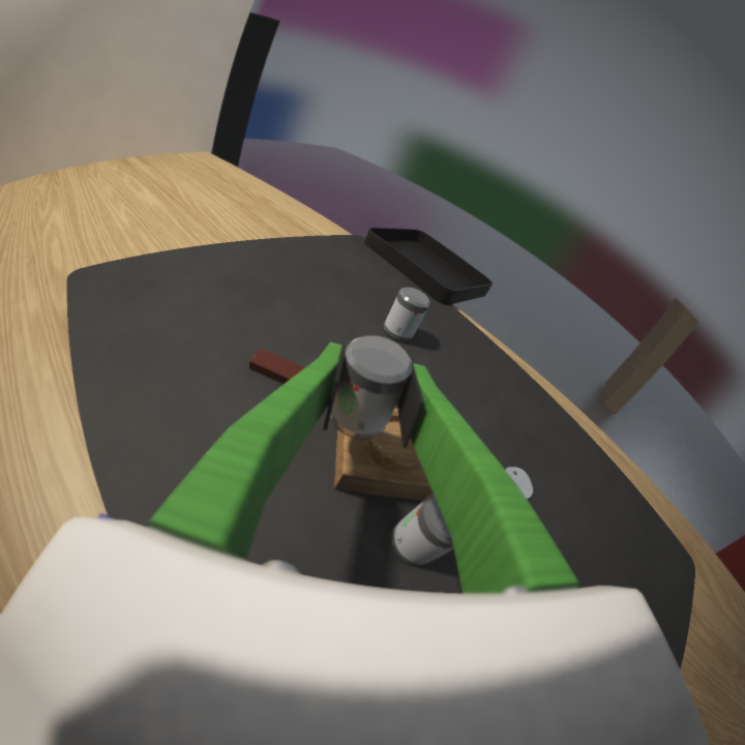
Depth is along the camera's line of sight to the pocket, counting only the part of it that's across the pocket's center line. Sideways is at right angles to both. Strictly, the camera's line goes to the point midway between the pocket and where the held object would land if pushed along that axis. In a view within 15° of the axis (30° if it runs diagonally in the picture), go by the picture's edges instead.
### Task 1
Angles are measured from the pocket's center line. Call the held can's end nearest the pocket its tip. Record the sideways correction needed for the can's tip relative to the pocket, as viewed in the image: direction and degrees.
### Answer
Left, 5.0°
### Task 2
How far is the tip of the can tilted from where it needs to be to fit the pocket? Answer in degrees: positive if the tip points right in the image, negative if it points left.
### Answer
+5.0°
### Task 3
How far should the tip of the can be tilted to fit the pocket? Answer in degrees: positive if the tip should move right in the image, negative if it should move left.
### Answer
-5.0°
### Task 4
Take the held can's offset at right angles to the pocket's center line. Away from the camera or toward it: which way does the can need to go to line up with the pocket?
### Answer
away
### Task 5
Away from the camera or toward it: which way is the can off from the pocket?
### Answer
toward
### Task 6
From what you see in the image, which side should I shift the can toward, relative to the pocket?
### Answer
The right
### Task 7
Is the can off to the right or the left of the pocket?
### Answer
It's off to the left.
